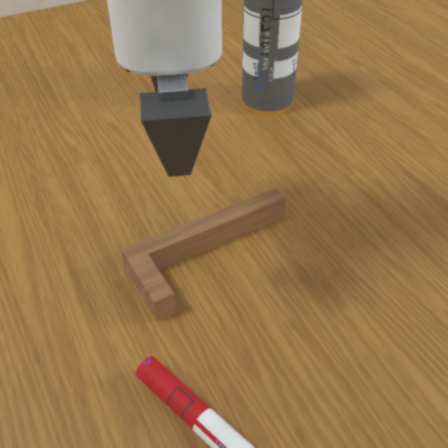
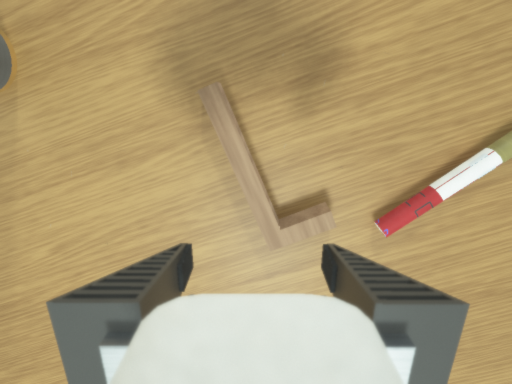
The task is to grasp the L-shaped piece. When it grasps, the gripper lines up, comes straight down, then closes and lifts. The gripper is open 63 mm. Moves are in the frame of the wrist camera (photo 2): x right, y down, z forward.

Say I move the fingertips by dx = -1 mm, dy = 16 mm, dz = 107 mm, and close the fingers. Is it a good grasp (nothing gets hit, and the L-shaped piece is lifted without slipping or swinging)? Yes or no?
No

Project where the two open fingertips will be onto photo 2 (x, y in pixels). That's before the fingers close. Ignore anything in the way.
[219, 246] and [292, 246]

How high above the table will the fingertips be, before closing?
8 mm

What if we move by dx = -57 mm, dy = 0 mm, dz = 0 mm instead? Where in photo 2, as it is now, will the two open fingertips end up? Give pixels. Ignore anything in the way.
[76, 255] and [204, 255]

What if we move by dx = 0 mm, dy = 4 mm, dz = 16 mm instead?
[199, 255] and [314, 256]

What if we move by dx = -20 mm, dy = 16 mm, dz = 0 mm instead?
[152, 288] and [281, 289]

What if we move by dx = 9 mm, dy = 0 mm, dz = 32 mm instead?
[219, 243] and [324, 243]
